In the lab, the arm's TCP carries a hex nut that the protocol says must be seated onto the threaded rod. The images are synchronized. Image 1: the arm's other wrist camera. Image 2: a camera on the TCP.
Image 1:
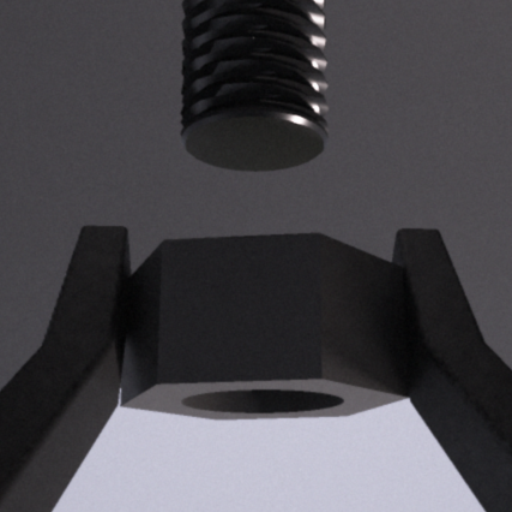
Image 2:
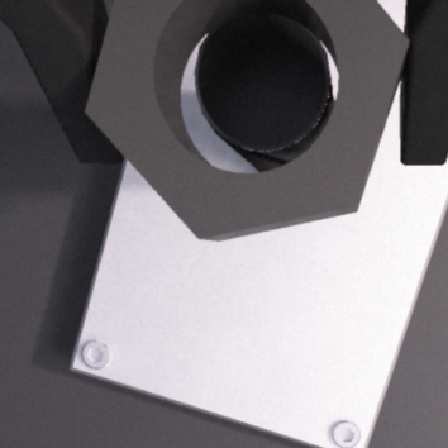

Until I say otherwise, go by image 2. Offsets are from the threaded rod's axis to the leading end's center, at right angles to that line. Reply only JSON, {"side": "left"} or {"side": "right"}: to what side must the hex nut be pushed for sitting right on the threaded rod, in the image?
{"side": "left"}
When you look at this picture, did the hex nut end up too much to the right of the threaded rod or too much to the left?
right
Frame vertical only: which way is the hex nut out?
Toward the bottom
